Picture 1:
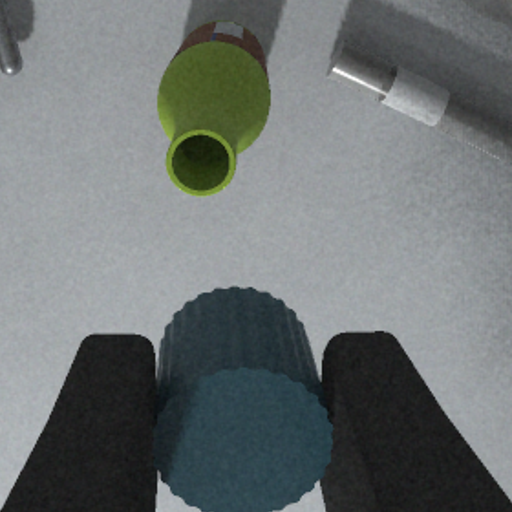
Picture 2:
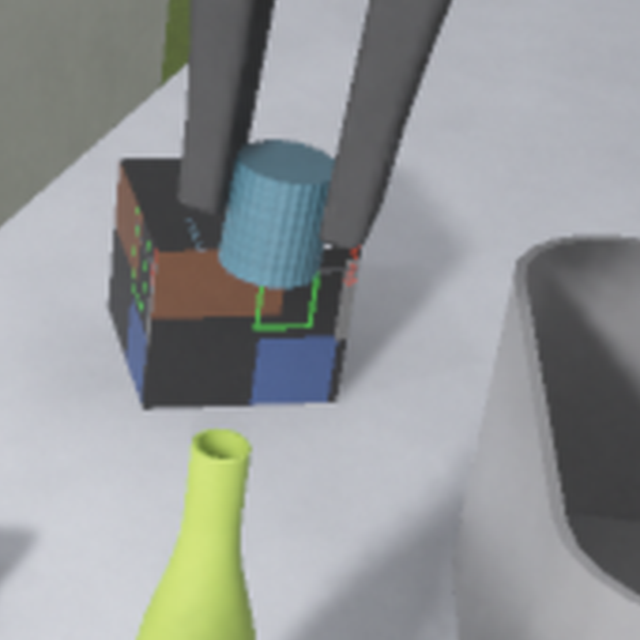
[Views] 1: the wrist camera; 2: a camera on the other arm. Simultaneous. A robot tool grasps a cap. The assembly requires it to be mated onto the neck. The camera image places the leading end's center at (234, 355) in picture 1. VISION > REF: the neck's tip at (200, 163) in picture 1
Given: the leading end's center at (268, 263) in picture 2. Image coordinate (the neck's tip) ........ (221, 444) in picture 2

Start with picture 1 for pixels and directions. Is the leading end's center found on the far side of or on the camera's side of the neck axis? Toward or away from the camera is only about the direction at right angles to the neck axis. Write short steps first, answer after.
Picture 1: leading end at (234, 355), neck at (200, 163)
Picture 2: leading end at (268, 263), neck at (221, 444)
Let g be the gap along the axis, d the offset away from picture 1's camera, and s the offset to the right in picture 1
s ≈ 6.3 mm
In picture 1 it looks 18.1 mm out along the axis: 0.26 g + 0.96 d - 0.1 s = 18.1
In picture 2 it looks 28.0 mm out along the axis: 0.83 g - 0.54 d - 0.16 s = 28.0
Solving: g = 40.5 mm, d = 8.5 mm
Final answer: Far side
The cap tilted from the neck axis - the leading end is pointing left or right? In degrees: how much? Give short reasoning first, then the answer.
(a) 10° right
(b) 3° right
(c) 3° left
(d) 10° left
Leading end at (234, 355)
10 mm back along its center line: (239, 405)
If it were straight, that would be at (232, 406)
The difference has a component of 5.9 px right
At about 11.22 px/mm, that's 5.9 / 11.22 = 0.5 mm
Its rear end leans asin(0.5 / 10) = 3° that way, so its leading end points left
Final answer: c
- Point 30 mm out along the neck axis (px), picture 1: (186, 233)
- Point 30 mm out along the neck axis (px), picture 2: (241, 289)
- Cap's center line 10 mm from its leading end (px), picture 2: (280, 204)
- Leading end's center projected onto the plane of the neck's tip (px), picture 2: (239, 481)
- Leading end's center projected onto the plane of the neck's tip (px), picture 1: (238, 223)
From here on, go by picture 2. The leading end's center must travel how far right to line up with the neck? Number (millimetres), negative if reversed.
-3.7
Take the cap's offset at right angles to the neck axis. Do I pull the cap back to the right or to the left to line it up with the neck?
left
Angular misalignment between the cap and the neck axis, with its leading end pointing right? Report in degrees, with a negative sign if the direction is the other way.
-3
